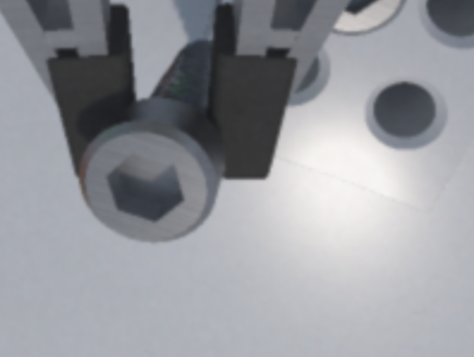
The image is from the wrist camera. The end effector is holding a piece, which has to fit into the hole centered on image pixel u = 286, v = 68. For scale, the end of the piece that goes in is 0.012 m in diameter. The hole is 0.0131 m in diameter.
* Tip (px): (204, 66)
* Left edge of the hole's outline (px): (252, 66)
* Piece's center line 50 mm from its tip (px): (155, 167)
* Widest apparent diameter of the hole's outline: 68 px
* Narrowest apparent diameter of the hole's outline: 59 px
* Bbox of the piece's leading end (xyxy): [175, 39, 234, 93]
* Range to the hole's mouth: 15.2 cm
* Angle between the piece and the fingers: 56°
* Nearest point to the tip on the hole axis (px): (286, 69)
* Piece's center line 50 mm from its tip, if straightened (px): (185, 187)
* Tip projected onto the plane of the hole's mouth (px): (205, 65)

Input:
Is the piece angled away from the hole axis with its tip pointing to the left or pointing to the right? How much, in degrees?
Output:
Right, 5°

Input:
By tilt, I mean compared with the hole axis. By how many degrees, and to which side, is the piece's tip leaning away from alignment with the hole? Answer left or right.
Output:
5 degrees, right

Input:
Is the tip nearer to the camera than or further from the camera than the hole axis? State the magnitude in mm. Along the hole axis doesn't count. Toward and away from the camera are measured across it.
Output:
Further, 0.1 mm

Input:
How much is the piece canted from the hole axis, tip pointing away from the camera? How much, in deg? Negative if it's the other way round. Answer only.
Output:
3

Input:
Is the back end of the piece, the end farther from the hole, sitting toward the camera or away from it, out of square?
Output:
Toward the camera
